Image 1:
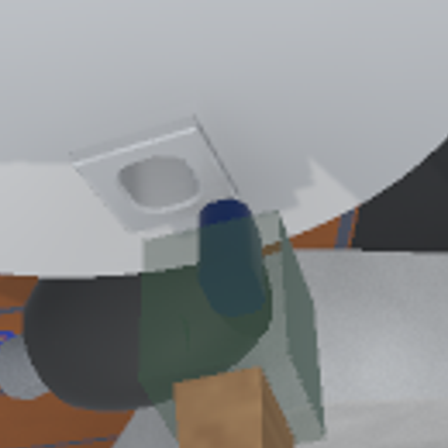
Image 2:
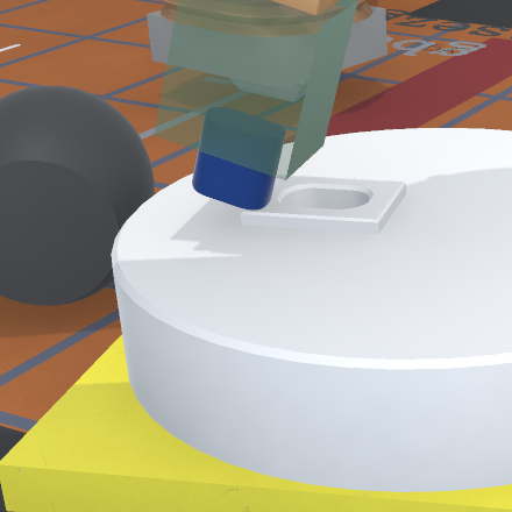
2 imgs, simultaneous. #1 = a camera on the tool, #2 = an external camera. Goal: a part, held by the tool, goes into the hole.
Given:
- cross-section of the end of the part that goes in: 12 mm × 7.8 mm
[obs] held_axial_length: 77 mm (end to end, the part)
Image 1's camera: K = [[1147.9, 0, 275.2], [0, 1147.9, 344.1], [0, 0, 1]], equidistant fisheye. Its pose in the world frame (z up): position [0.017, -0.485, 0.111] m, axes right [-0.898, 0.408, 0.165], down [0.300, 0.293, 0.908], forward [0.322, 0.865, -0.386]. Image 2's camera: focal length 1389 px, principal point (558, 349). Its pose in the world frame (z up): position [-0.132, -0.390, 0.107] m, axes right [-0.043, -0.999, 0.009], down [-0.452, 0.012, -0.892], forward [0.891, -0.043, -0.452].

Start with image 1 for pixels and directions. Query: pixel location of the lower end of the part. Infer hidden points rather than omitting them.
(230, 226)
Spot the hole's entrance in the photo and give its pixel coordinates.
(160, 186)
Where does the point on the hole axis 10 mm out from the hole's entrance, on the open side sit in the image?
(168, 249)
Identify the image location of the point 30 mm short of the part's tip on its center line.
(235, 394)
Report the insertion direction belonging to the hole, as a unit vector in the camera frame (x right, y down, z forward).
[-0.17, -0.91, 0.39]
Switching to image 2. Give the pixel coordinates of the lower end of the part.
(230, 194)
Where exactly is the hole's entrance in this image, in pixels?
(325, 196)
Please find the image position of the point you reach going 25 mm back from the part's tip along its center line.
(263, 40)
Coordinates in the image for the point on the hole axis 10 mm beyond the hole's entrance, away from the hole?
(321, 135)
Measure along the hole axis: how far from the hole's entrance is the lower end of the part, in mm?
1.7 mm
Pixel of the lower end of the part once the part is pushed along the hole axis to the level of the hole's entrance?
(231, 204)
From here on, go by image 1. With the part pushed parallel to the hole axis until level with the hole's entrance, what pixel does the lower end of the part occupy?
(228, 216)
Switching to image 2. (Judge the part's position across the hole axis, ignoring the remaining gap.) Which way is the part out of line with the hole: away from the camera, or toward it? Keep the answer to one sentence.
It is out of line toward the camera.
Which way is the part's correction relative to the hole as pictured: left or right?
Right
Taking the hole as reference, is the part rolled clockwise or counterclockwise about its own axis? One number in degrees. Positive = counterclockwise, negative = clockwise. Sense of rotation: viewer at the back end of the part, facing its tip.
0
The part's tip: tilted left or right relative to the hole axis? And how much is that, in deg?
left, 16 degrees
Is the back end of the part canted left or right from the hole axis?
right
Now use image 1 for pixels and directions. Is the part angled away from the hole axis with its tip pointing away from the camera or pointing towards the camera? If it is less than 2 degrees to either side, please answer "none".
away
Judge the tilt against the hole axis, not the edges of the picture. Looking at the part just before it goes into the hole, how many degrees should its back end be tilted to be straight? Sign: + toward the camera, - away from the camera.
-15°
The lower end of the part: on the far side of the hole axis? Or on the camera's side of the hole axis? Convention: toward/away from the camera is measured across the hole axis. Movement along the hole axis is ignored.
far side
